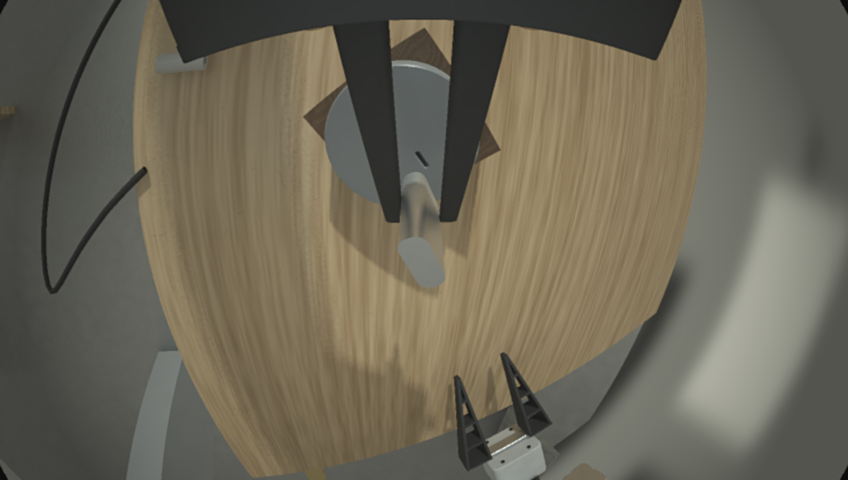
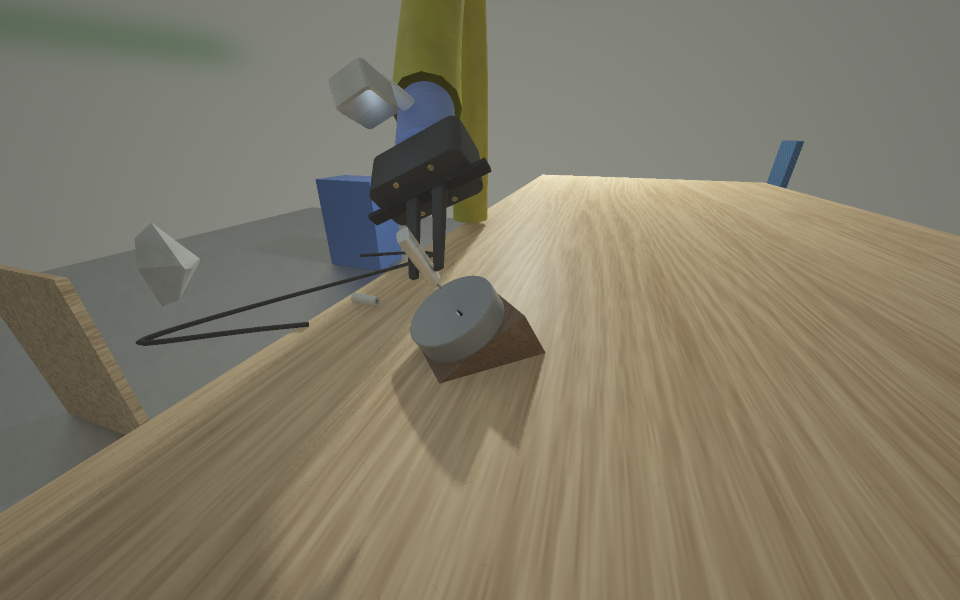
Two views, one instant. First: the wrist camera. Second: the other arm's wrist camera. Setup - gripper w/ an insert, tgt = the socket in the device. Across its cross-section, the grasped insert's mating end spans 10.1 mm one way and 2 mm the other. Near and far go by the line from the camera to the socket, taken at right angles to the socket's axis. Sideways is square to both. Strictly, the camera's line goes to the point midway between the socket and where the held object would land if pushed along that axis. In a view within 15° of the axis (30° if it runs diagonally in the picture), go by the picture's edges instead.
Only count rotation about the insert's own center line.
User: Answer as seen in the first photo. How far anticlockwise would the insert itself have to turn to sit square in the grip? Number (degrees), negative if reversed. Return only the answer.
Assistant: -21.6

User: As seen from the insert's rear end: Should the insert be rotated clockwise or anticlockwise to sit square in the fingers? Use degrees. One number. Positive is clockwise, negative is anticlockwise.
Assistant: 21.6

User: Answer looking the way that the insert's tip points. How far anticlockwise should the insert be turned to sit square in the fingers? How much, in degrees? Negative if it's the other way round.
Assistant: -21.6

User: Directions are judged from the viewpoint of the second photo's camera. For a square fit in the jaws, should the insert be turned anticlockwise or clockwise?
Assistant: clockwise
